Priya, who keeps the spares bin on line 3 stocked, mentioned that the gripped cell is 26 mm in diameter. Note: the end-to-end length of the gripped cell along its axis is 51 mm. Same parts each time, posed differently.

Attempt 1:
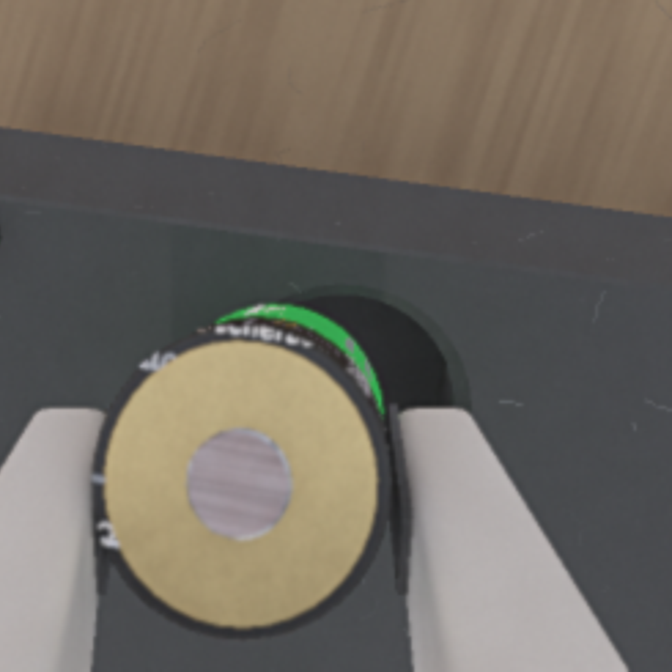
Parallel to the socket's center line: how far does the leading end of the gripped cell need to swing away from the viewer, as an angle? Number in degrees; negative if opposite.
-18
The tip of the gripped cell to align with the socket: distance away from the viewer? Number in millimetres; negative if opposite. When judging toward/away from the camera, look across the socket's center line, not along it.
+0.9
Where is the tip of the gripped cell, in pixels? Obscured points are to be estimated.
(275, 413)
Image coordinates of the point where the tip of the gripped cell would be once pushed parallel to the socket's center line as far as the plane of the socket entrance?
(276, 399)

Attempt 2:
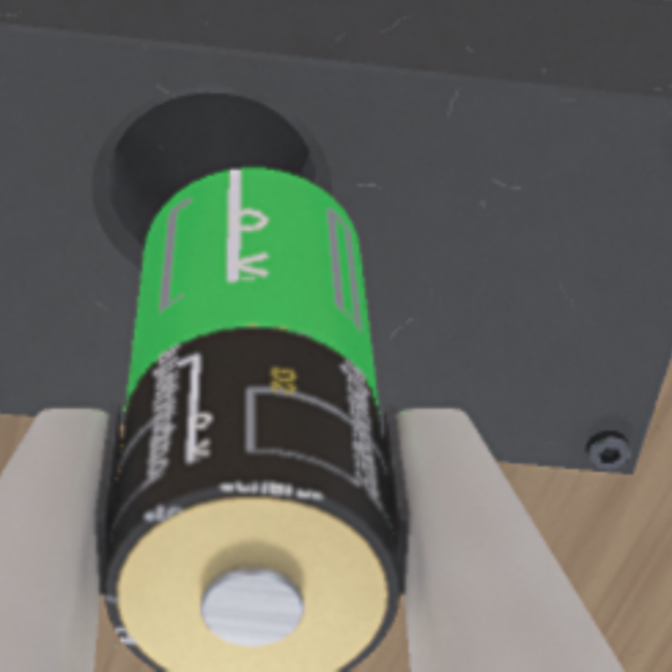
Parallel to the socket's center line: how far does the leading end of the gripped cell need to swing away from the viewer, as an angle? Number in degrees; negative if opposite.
0
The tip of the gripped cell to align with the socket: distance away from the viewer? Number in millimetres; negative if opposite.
+1.7
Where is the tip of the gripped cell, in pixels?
(252, 258)
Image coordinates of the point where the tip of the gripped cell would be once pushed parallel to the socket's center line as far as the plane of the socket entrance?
(252, 182)

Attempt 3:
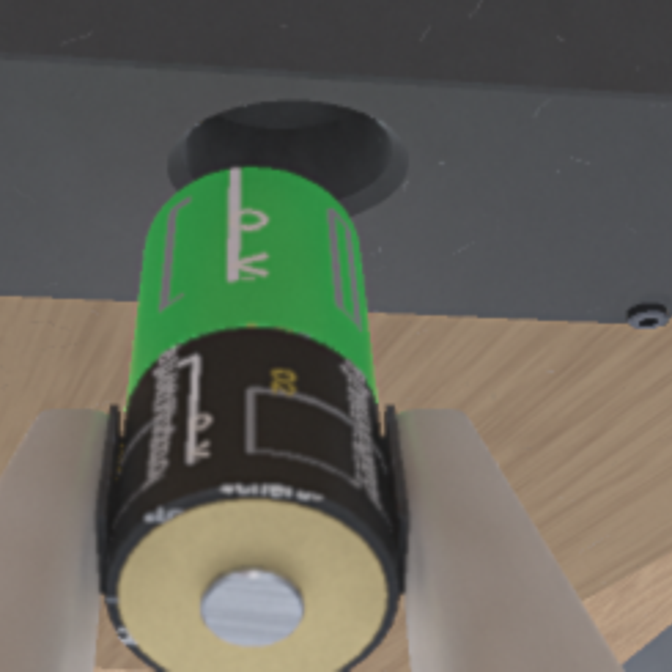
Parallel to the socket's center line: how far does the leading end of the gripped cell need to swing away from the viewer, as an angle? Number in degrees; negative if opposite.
-26
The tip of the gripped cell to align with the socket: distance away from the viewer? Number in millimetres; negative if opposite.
+6.5
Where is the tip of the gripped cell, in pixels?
(252, 257)
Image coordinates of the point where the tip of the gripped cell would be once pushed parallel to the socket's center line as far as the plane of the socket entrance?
(251, 142)

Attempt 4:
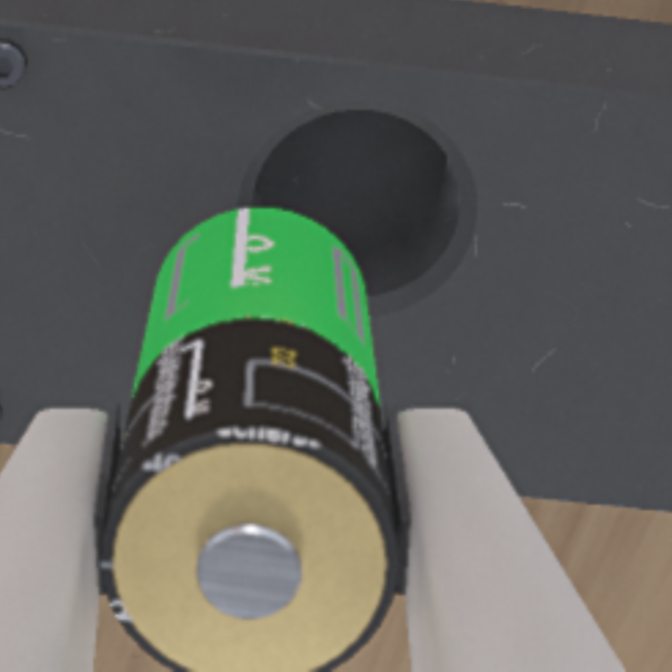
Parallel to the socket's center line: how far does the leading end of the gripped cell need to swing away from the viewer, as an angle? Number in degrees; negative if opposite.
-4
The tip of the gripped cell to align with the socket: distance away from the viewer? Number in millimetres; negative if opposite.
-3.4
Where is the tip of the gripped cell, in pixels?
(259, 306)
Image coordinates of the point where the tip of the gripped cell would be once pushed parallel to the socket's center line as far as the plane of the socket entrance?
(259, 243)
